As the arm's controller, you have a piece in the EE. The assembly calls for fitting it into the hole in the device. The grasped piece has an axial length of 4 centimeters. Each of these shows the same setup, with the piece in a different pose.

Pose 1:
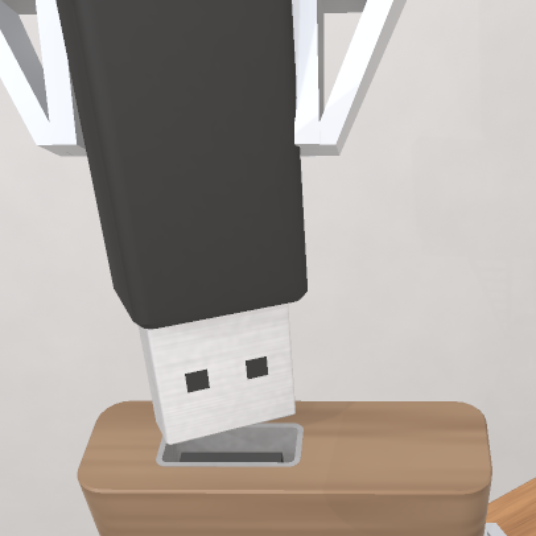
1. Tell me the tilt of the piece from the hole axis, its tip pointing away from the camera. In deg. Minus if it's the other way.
-10
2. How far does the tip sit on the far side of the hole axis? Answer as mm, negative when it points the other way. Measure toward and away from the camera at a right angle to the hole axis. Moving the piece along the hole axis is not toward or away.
-0.1
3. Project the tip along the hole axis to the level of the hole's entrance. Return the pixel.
[231, 445]

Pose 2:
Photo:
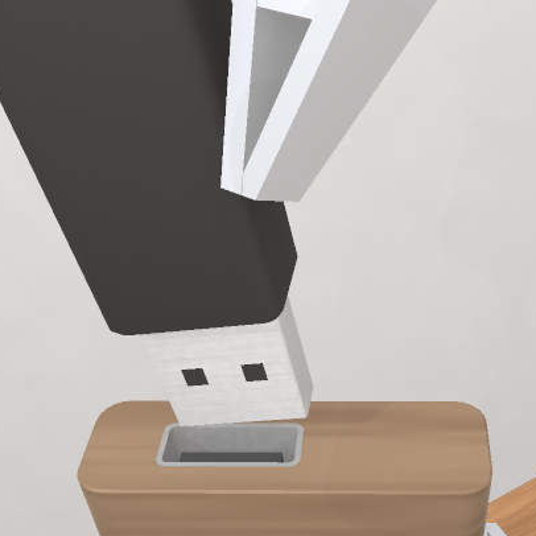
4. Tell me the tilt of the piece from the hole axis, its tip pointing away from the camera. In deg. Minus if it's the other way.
-2
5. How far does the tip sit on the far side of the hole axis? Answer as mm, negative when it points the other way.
0.3
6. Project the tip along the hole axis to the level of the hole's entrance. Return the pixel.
[252, 438]

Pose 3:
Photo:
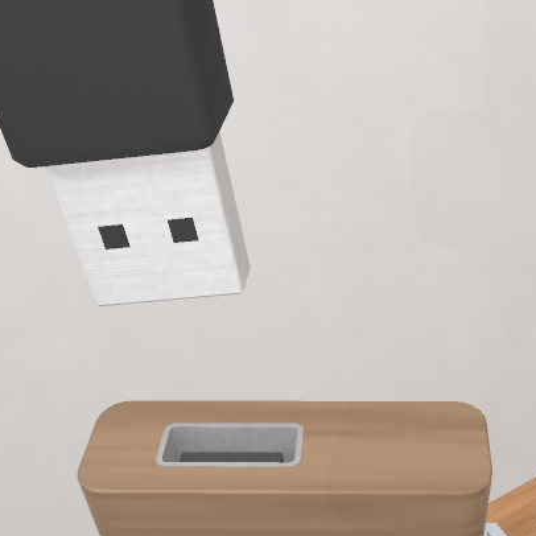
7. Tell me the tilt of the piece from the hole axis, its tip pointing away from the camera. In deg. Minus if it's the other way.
-6
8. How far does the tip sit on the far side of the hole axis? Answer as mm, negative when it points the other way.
1.8
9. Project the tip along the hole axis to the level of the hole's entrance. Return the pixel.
[206, 435]

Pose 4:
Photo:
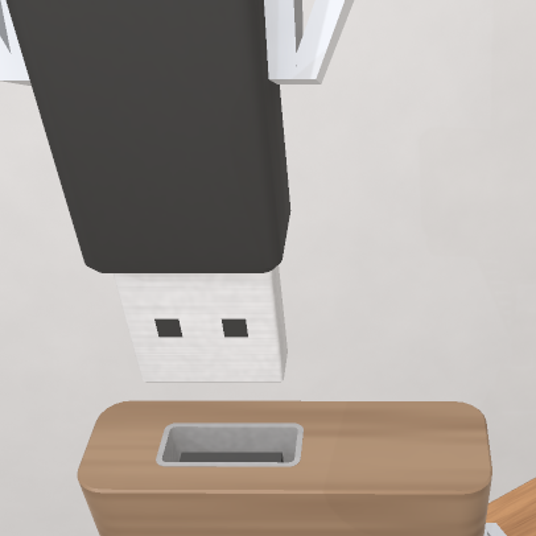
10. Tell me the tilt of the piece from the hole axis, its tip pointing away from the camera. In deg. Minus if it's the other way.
0
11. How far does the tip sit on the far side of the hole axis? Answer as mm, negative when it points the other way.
0.0
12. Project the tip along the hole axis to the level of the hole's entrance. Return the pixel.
[231, 444]

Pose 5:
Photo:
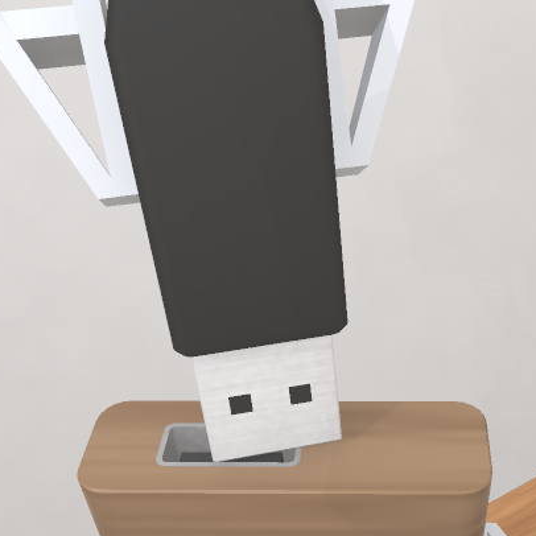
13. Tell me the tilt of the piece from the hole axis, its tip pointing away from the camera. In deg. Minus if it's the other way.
-10
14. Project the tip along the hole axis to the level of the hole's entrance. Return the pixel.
[276, 443]

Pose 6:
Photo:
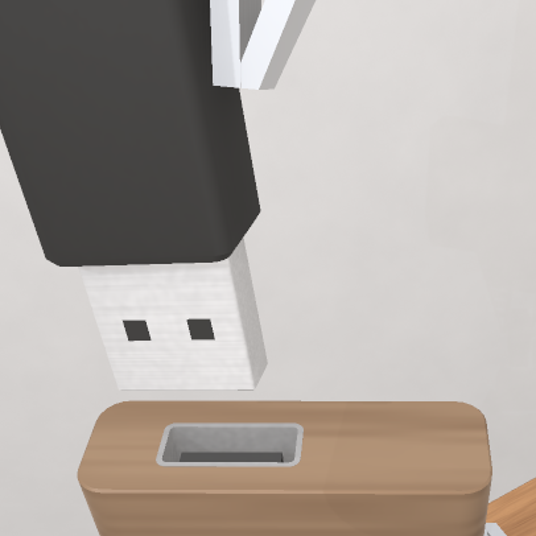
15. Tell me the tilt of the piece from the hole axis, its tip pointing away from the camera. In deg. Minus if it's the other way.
-9
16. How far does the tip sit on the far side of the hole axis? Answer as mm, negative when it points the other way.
-1.4
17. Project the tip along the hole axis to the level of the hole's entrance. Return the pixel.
[211, 458]

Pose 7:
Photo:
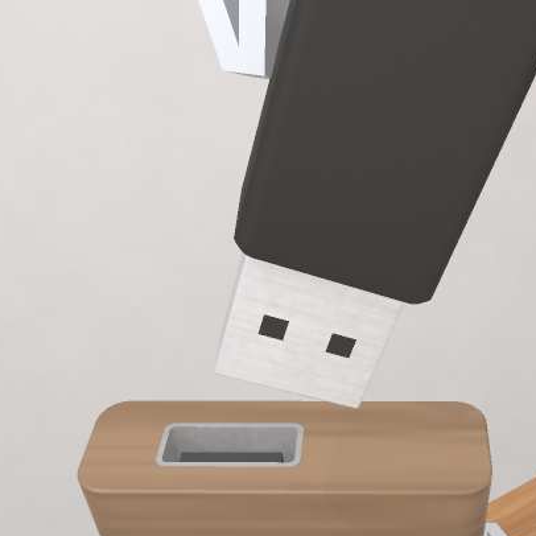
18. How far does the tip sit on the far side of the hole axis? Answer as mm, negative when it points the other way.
-4.5
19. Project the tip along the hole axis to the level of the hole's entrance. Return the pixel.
[298, 469]
